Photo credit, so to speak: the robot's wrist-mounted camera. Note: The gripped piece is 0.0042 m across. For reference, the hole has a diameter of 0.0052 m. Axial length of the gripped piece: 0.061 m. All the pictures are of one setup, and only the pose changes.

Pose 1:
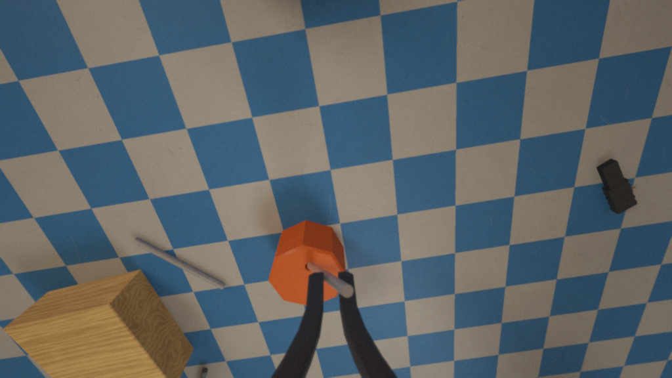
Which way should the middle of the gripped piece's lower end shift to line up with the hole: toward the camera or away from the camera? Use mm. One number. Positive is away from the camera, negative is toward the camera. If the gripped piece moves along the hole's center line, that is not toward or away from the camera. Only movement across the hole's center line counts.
2.0
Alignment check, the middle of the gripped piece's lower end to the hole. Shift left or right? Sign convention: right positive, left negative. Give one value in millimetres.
-0.3

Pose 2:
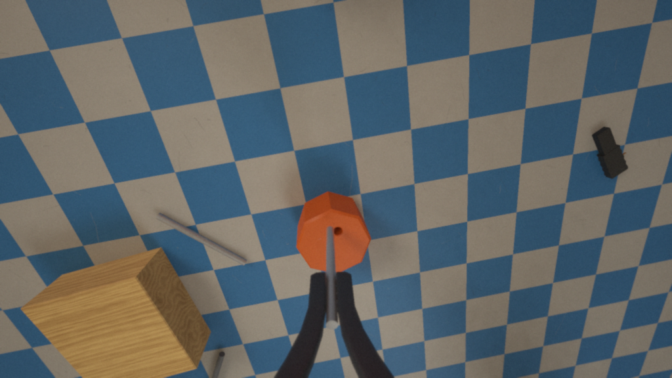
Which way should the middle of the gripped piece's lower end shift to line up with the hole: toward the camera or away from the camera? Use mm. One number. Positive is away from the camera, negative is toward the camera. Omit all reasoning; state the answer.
5.8
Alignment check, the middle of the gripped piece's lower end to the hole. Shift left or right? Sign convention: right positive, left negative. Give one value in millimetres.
4.0

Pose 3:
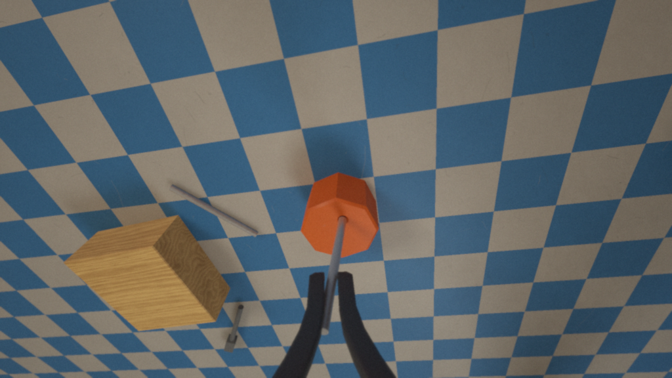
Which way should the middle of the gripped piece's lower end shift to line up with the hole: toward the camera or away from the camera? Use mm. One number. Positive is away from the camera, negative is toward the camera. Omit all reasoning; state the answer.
2.2
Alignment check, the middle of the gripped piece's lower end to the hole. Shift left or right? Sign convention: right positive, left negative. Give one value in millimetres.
0.1

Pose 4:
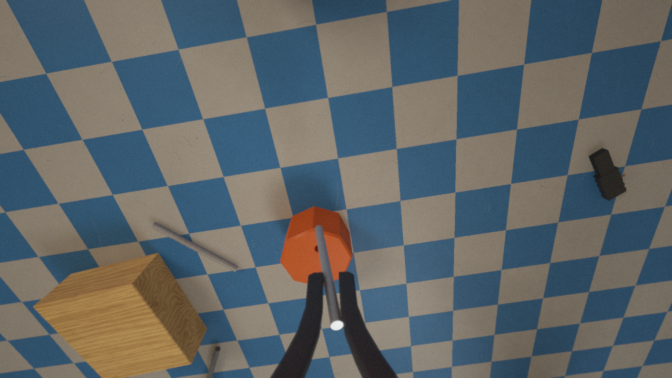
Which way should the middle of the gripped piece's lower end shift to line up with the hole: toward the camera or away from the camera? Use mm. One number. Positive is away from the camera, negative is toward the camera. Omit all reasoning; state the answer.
18.5
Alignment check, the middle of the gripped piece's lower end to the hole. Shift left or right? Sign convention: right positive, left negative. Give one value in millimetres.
0.8

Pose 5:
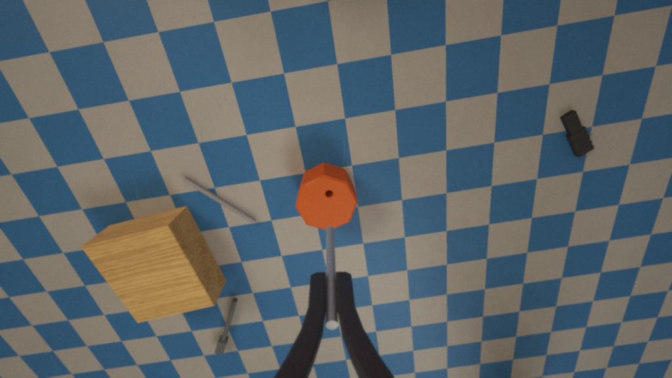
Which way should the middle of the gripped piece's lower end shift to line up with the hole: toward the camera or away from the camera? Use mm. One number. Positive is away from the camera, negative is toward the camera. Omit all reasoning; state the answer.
0.0
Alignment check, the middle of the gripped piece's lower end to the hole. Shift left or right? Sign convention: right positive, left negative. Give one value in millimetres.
0.0

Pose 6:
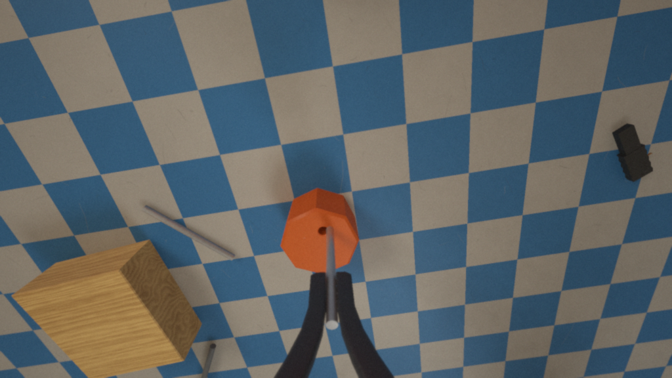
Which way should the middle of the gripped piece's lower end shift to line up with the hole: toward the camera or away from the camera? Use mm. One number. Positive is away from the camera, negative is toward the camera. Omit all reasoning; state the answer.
1.1
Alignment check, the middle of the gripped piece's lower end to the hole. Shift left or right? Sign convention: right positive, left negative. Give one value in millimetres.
-3.7

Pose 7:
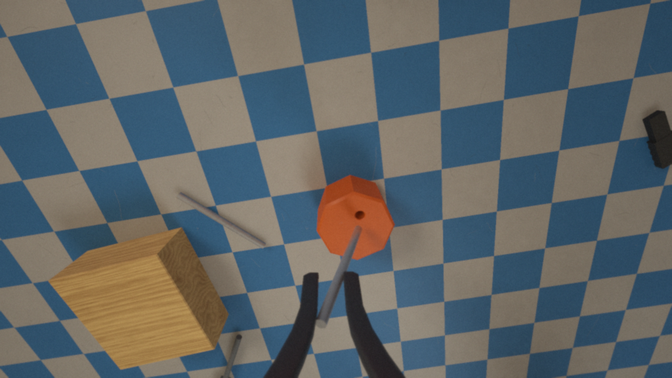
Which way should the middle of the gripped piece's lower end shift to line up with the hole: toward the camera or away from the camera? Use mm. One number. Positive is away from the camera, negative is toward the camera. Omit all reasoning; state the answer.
-4.4
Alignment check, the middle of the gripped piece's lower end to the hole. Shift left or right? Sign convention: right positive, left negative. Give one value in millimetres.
2.3

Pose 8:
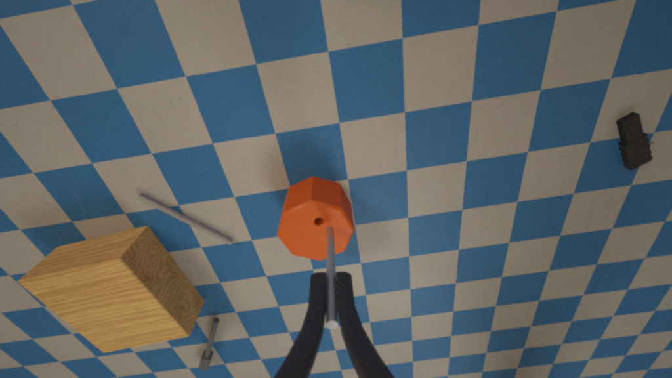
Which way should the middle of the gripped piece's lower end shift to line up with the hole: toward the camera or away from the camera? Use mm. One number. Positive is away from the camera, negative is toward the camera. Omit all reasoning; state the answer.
-2.1
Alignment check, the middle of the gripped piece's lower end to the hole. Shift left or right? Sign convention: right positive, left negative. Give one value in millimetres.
-5.9
